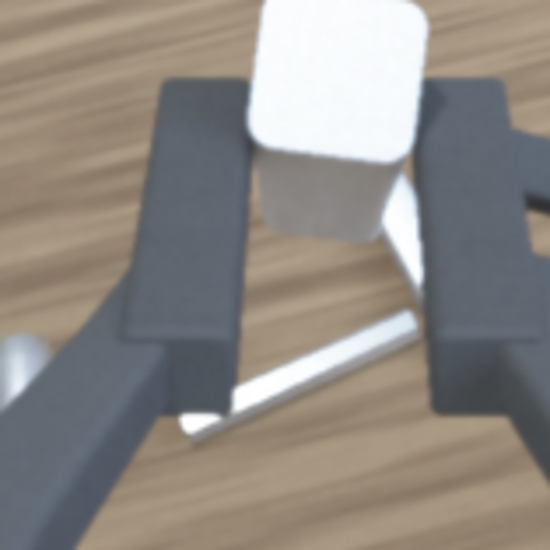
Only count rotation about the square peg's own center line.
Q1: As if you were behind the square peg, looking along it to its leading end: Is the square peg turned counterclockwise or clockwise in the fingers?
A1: clockwise
